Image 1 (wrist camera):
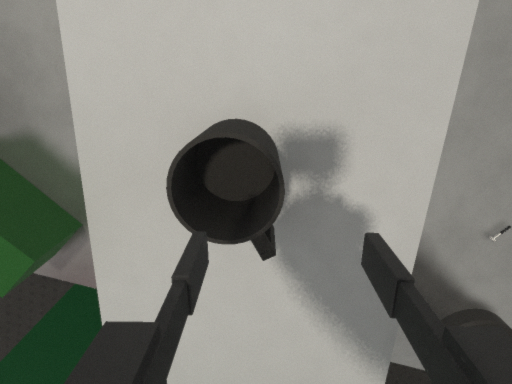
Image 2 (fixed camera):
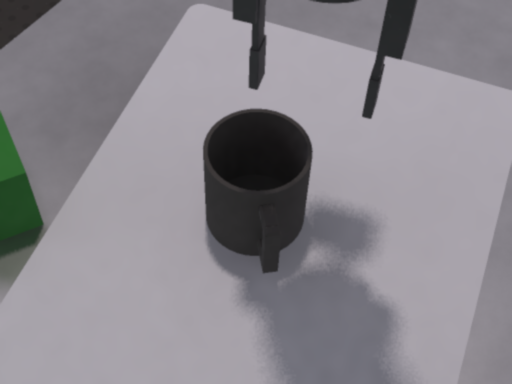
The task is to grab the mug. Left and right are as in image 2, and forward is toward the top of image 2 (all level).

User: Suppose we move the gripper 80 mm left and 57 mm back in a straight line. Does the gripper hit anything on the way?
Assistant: No.
